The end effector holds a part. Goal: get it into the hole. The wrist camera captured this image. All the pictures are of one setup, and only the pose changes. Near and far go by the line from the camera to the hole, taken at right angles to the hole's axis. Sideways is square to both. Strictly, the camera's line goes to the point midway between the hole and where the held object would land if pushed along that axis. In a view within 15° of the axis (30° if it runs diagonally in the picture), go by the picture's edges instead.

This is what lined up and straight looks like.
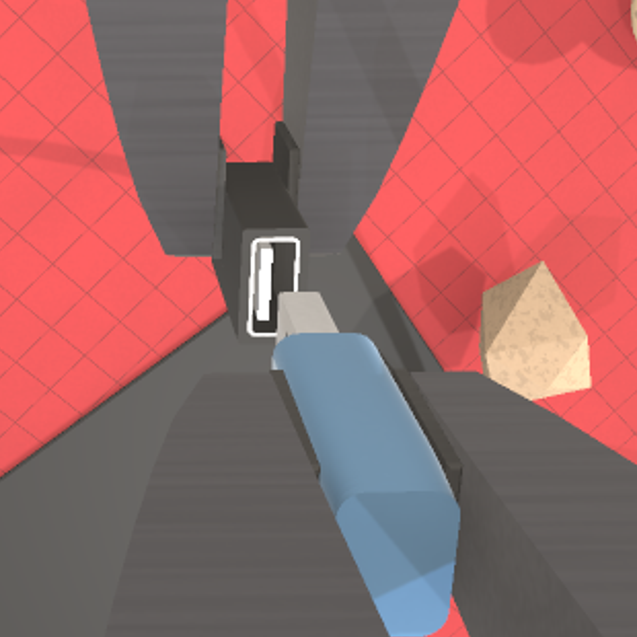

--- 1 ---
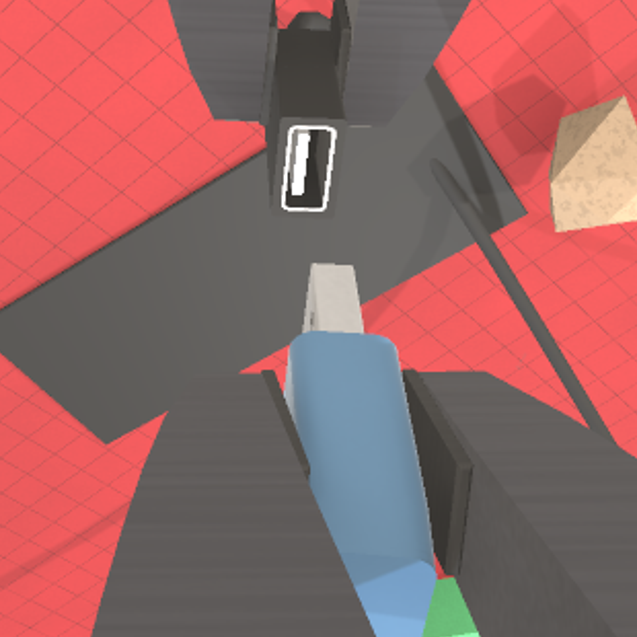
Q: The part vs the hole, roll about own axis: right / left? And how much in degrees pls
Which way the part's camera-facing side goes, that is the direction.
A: 0°
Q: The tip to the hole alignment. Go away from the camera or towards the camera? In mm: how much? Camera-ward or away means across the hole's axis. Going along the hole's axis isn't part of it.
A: towards, 0.1 mm
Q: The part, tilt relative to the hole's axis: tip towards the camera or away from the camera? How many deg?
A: 0°
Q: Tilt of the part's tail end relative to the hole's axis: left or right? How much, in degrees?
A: 0°
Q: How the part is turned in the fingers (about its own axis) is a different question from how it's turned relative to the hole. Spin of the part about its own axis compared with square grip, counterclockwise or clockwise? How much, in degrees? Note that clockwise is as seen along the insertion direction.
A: counterclockwise, 1°

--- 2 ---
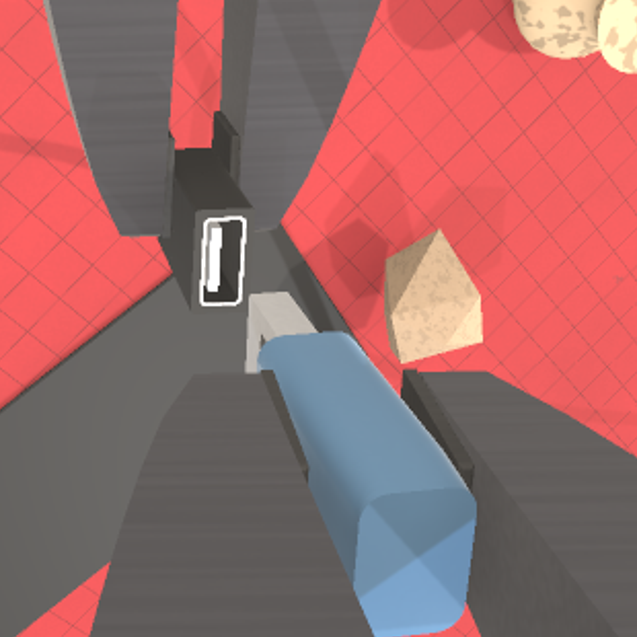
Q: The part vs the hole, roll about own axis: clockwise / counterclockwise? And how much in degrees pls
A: counterclockwise, 1°
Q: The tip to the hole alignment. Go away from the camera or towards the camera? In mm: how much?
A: away, 4.9 mm
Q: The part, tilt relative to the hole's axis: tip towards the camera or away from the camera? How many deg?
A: 0°
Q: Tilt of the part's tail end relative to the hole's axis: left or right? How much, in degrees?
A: right, 2°
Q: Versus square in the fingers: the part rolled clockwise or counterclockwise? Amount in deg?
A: 0°

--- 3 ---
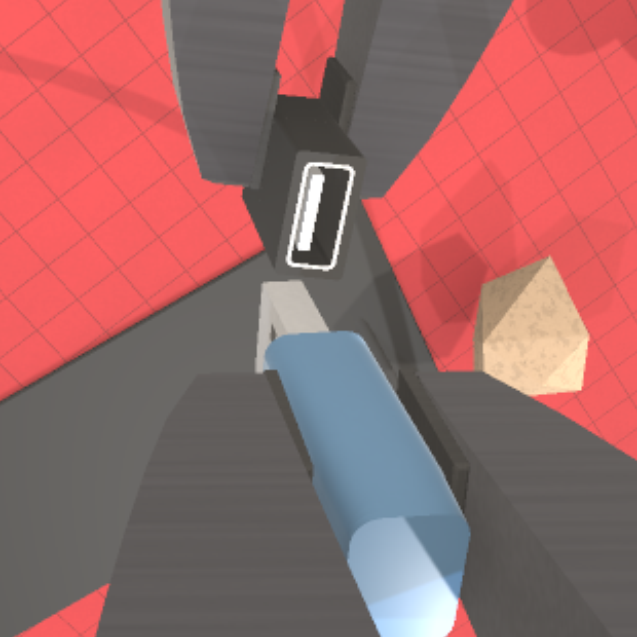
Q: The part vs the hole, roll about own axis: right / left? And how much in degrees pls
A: left, 7°
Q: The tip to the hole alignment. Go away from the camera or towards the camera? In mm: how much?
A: towards, 5.2 mm
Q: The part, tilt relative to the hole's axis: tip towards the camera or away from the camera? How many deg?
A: towards, 7°
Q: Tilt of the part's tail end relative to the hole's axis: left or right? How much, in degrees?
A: right, 2°
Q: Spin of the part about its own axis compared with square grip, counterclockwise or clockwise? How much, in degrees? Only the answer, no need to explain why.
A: 0°
